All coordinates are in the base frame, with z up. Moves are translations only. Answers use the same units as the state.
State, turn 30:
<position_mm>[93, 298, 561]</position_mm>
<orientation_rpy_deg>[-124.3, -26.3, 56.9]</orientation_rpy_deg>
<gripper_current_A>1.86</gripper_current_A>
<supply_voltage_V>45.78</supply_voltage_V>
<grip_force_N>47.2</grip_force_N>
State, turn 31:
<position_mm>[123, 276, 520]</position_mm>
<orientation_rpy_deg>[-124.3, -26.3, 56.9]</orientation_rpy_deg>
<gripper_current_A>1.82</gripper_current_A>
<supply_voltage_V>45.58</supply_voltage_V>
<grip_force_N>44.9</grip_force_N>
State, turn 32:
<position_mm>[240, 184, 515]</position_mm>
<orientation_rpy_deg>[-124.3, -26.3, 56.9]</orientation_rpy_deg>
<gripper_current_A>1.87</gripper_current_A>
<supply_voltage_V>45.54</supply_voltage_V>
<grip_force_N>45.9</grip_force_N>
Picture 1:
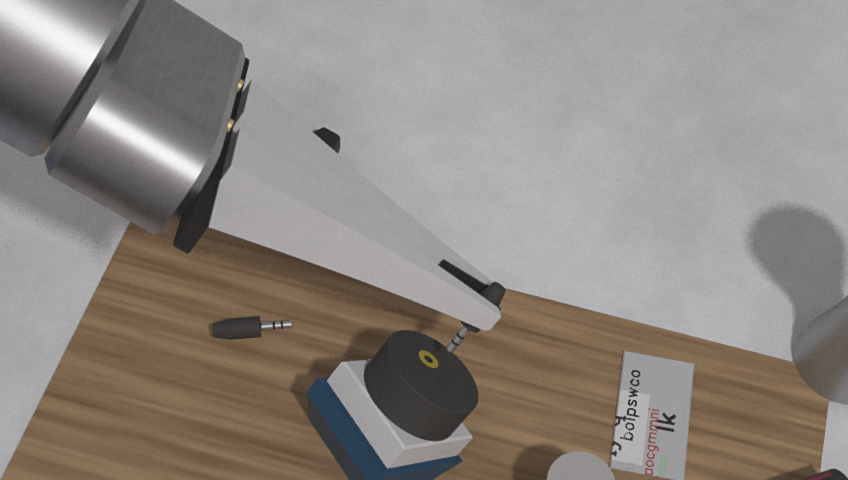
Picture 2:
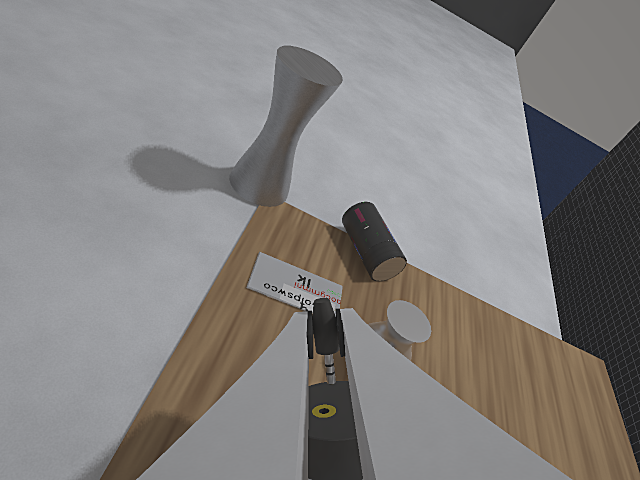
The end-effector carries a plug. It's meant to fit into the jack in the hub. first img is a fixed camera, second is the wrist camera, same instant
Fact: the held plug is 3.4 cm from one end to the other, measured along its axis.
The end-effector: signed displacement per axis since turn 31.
[117, -92, -5]
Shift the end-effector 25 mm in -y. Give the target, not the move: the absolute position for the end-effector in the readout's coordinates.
[240, 159, 515]
